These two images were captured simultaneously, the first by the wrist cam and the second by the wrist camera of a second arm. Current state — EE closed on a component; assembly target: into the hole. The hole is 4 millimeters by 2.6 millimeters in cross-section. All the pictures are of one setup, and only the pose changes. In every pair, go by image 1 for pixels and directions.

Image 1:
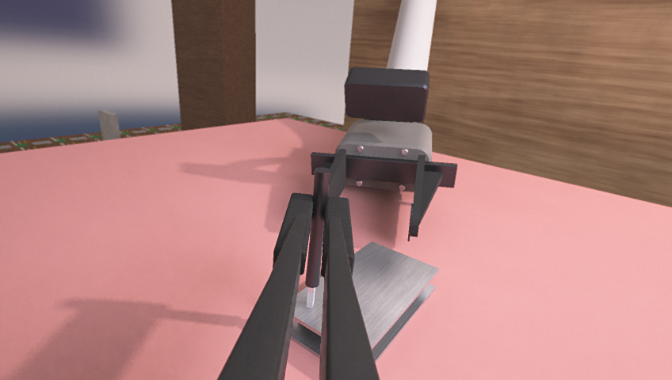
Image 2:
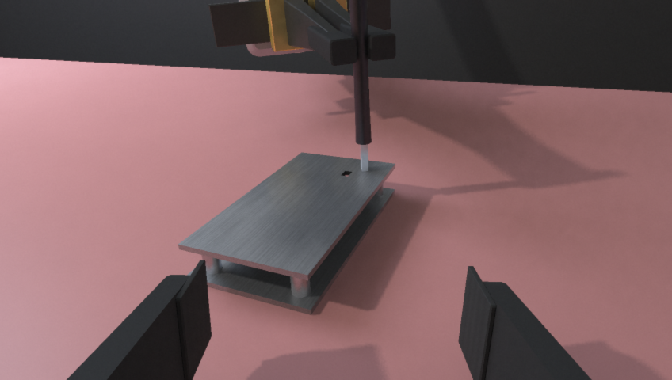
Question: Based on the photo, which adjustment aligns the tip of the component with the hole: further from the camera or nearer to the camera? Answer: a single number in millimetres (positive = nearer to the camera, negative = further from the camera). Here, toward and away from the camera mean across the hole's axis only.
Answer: -1.2

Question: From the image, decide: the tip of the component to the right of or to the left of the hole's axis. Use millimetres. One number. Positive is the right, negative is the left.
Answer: -7.0
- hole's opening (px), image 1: (327, 304)
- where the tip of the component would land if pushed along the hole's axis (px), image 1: (310, 305)

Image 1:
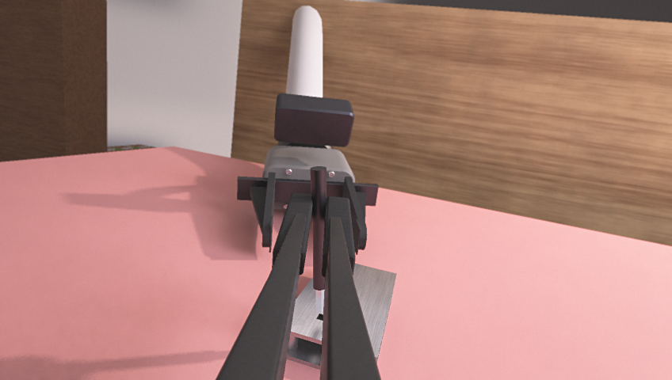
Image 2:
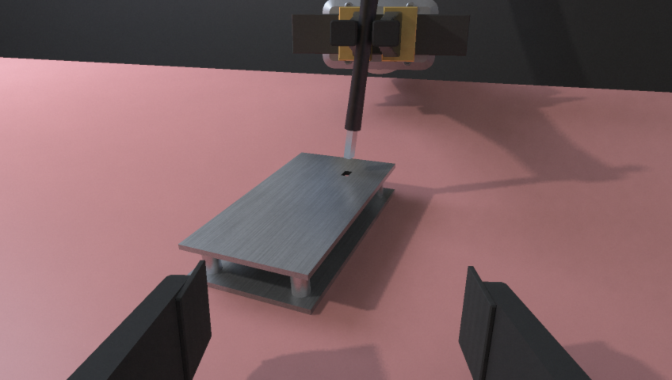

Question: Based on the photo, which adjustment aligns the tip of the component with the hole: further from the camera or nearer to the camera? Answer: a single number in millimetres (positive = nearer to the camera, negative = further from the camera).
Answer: -2.7

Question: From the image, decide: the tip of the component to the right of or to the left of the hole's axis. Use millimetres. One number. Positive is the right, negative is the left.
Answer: -0.6
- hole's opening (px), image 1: (321, 317)
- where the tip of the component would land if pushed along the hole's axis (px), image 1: (319, 320)

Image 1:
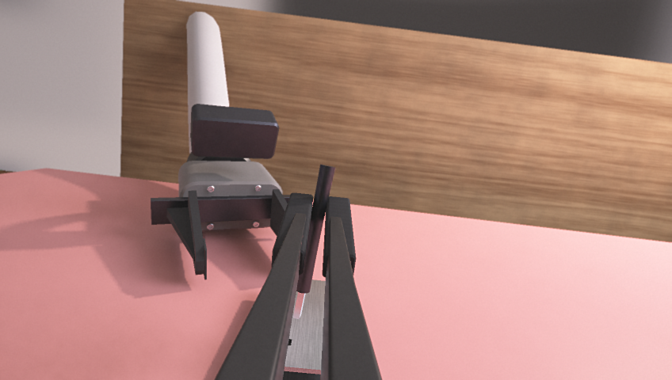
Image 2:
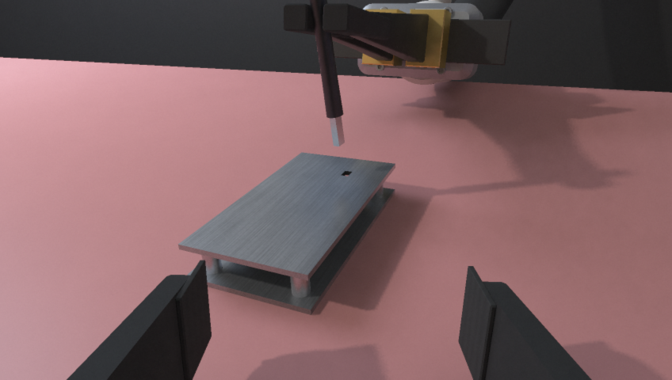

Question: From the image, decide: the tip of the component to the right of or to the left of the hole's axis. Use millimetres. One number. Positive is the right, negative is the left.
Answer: 2.4
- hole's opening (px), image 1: (287, 342)
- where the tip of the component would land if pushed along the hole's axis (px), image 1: (294, 342)
